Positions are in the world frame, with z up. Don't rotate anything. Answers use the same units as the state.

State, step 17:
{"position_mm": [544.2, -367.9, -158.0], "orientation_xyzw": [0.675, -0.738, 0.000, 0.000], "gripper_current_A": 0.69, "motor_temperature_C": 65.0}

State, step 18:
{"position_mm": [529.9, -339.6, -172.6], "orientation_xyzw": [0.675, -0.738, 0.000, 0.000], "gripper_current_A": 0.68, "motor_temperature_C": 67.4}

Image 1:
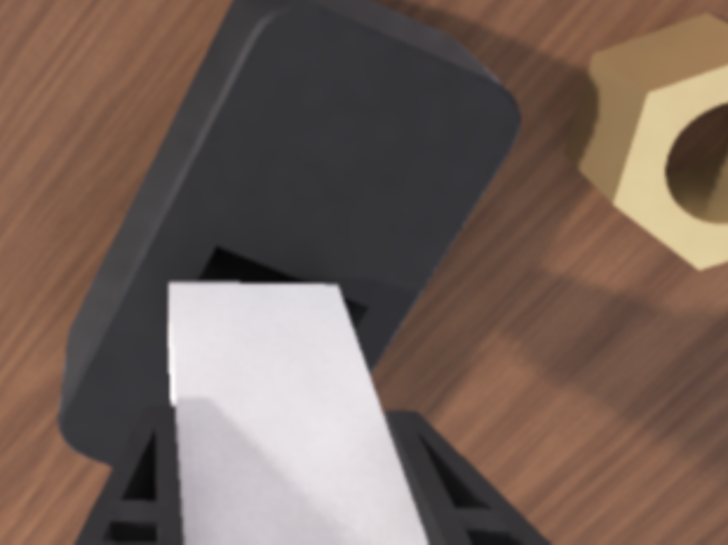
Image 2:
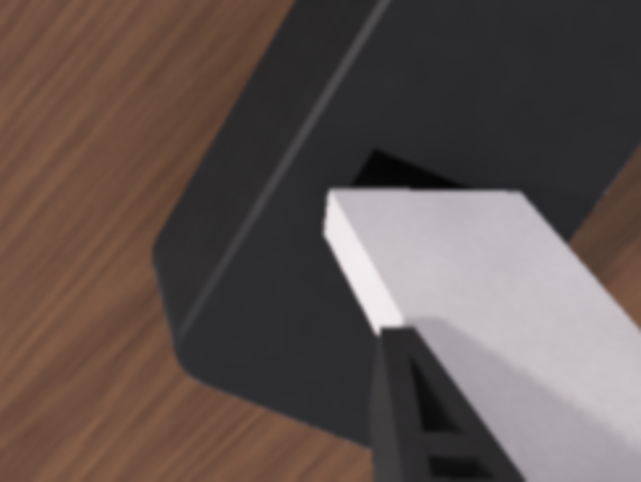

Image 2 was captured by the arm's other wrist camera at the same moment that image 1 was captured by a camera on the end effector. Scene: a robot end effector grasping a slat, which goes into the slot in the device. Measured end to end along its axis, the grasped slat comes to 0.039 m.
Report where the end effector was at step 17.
[544.2, -367.9, -158.0]
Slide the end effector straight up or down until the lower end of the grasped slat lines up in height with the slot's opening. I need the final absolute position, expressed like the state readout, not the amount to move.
[529.9, -339.6, -176.3]
